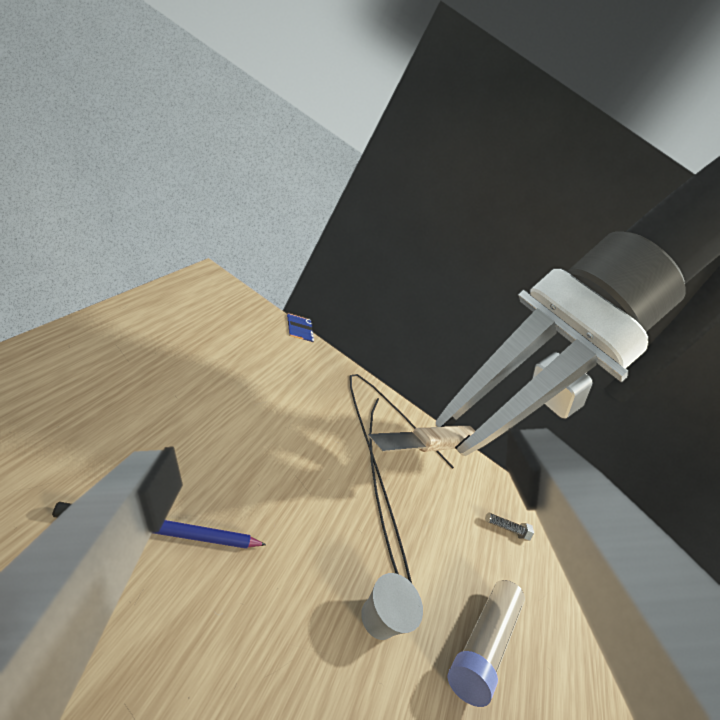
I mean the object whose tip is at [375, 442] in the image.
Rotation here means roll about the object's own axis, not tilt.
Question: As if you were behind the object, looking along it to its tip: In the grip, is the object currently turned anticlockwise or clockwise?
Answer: Clockwise
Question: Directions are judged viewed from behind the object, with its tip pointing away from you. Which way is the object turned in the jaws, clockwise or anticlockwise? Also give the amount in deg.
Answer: Clockwise, 5°
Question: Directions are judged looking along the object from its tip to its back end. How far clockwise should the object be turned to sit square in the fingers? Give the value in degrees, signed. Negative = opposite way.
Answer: 5
